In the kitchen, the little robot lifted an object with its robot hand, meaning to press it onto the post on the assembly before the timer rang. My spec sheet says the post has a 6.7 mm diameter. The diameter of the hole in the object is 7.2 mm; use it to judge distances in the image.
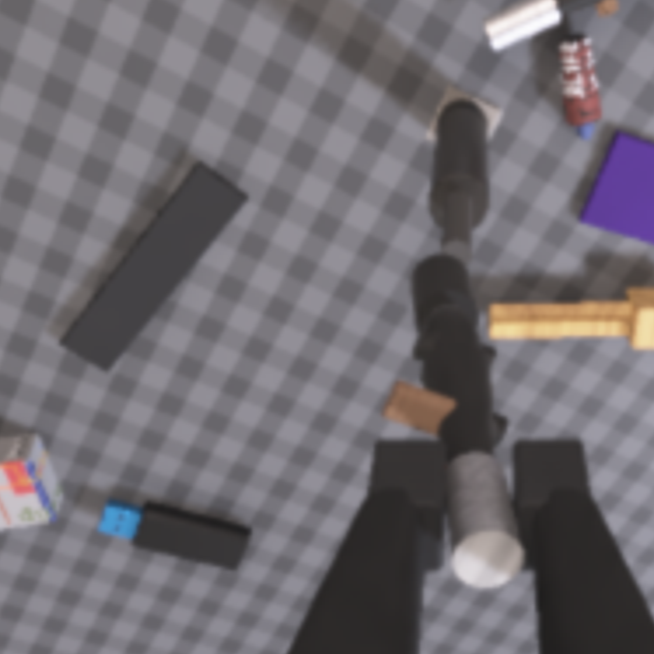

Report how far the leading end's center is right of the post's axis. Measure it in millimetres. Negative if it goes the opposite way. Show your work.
Leading end at (440, 281), post at (456, 255)
Gap along the axis ≈ 12.1 mm
Pushed straight on, it lands at (442, 258)
Its miss has a component of 13.9 px left
Scale that way ≈ 4.8 px/mm
Offset = 13.9 / 4.8 = 2.9 mm
Final answer: -2.9

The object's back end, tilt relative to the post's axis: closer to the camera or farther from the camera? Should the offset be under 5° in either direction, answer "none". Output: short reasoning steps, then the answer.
If it were straight, the object would be seen about 23° from end-on
It's seen about 23° from end-on
Its back end leans 23 - 23 = 0°
Final answer: none

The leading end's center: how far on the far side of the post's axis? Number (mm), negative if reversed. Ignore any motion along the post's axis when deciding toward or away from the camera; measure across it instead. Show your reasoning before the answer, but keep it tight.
Leading end at (440, 281), post at (456, 255)
Gap along the axis ≈ 12.1 mm
Pushed straight on, it lands at (442, 258)
Its miss has a component of 3.6 px farther from the camera
Scale that way ≈ 4.55 px/mm
Offset = 3.6 / 4.55 = 0.8 mm
Final answer: 0.8

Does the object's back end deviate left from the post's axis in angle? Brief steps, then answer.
Leading end at (440, 281)
50 mm back along its center line: (461, 404)
If it were straight, that would be at (430, 407)
The difference has a component of 30.5 px right
At about 6.3 px/mm, that's 30.5 / 6.3 = 4.8 mm
Its back end leans asin(4.8 / 50) = 6° that way, so its leading end points left
Final answer: No
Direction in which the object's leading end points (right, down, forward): [-0.10, -0.54, 0.83]
